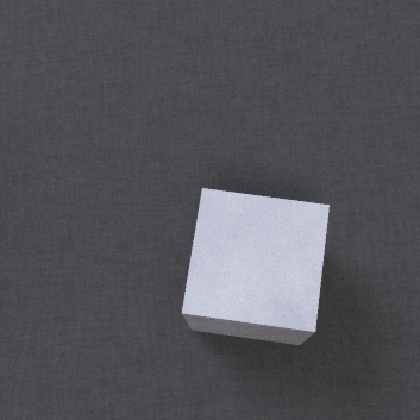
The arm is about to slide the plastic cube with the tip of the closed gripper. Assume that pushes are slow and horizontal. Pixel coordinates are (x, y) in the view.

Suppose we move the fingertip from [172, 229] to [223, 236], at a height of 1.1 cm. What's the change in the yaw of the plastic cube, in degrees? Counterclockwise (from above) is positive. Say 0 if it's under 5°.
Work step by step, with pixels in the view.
In the view, it goes mostly right.
The center of mass is at [254, 273]. Projected to the push's height, it's at [253, 281].
The push's line passes above the center of mass.
Pushing right, above the center of mass, turns it clockwise.
Answer: -12
